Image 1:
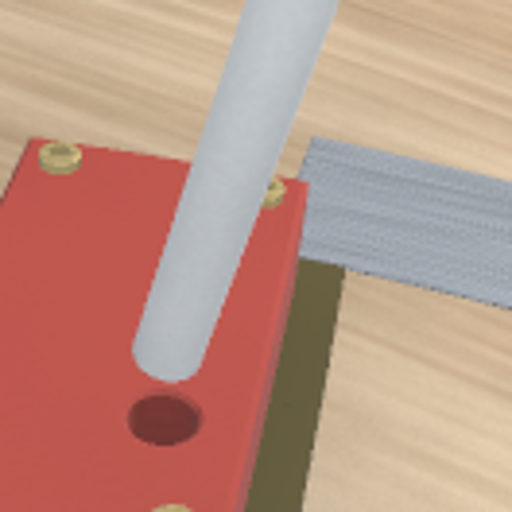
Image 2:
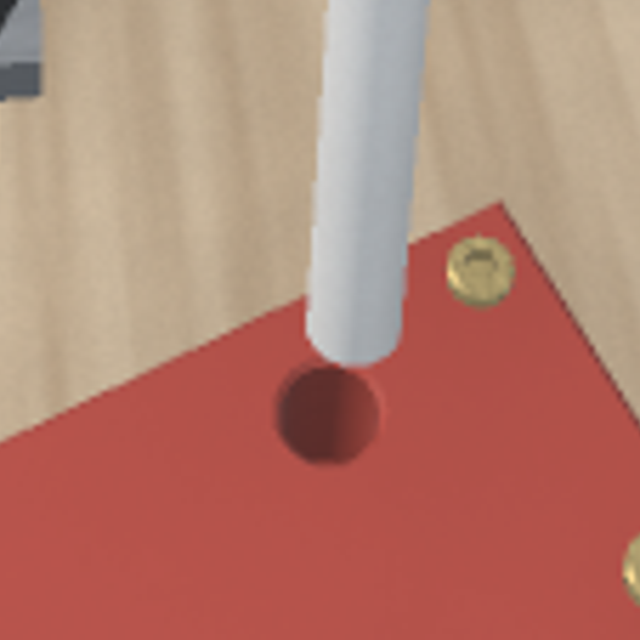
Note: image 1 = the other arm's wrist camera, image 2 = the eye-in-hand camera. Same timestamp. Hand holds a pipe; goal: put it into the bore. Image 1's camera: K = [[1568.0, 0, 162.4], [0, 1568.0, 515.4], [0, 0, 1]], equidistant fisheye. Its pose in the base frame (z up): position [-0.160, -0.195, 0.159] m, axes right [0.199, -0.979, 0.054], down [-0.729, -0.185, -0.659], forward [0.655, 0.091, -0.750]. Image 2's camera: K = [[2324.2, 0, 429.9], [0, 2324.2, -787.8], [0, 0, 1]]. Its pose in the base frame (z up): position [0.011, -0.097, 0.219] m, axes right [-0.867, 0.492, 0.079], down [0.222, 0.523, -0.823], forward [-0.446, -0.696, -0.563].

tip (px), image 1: (166, 353)
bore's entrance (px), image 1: (162, 416)
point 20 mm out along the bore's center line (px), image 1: (173, 273)
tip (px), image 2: (353, 326)
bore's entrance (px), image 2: (330, 411)
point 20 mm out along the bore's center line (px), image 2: (345, 264)
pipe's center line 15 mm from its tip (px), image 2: (365, 173)
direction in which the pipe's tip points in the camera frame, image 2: [-0.07, 0.92, 0.38]
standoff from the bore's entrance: 10.5 mm
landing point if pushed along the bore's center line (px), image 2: (345, 401)
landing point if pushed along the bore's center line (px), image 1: (161, 426)

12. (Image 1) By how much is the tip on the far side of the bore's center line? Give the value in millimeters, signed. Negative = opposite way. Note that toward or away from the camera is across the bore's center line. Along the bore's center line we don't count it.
-1.4

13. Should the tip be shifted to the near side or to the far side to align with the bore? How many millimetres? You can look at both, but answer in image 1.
1.4 mm to the far side

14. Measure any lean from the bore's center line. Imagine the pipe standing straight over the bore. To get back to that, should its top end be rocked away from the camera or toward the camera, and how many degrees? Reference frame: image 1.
Away from the camera, 7 degrees.

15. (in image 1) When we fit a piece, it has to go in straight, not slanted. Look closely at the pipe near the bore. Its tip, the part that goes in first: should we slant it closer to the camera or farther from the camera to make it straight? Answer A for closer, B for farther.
A

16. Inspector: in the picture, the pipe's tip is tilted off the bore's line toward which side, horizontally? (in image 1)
Left

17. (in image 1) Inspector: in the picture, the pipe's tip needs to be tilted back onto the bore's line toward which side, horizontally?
Right
